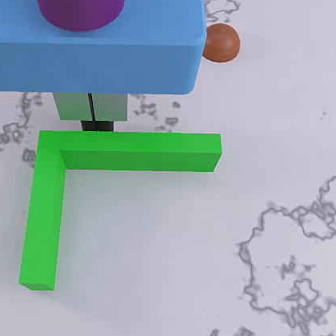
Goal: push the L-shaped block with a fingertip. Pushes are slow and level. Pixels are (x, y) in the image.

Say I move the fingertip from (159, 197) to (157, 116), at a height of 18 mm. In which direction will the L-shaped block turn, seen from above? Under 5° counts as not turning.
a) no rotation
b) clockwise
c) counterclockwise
c
